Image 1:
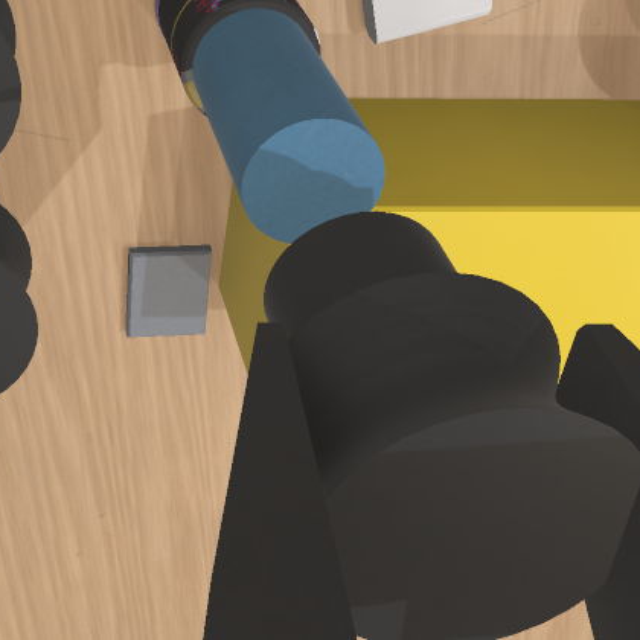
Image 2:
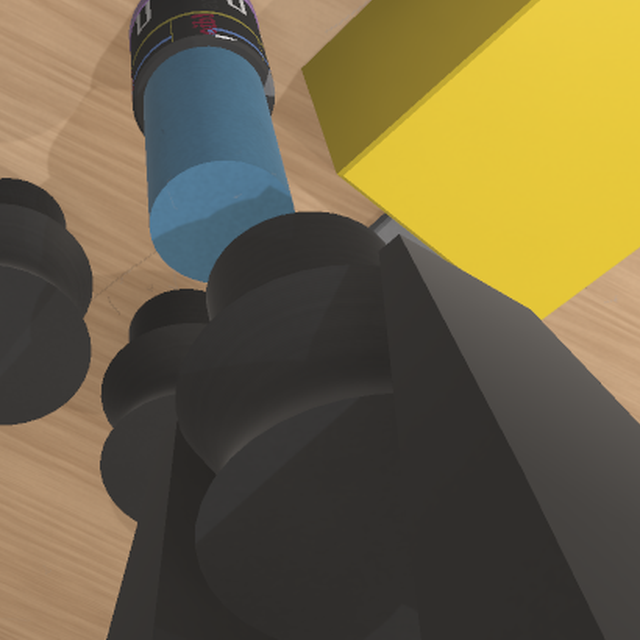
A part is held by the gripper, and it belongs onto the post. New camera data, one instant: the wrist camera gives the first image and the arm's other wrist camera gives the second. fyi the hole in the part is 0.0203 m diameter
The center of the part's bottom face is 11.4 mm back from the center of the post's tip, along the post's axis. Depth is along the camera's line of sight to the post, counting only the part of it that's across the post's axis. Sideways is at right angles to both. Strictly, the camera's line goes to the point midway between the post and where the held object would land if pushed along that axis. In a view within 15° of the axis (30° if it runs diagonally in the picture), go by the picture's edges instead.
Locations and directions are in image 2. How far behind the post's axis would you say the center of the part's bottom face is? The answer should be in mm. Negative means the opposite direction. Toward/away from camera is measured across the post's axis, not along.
5
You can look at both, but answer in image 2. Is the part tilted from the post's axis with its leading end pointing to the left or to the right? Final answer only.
Left
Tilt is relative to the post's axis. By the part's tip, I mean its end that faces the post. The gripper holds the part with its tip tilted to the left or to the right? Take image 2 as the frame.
The tip is tilted to the left.
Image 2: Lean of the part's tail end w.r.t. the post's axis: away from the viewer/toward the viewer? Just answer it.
Away
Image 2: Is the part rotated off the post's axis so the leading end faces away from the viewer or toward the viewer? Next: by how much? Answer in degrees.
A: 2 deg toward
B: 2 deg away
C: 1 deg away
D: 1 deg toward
A
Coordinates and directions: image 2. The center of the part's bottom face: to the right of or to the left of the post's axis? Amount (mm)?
8 mm right
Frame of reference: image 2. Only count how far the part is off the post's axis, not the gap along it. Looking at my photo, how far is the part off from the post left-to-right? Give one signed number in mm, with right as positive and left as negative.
+8 mm
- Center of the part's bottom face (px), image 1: (353, 286)
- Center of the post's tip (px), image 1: (313, 183)
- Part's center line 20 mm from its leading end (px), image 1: (406, 394)
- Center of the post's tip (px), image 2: (221, 223)
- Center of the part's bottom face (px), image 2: (300, 290)
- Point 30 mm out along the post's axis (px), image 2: (242, 361)
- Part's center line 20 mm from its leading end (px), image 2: (333, 393)
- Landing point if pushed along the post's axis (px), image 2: (289, 242)
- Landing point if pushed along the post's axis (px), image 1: (329, 238)
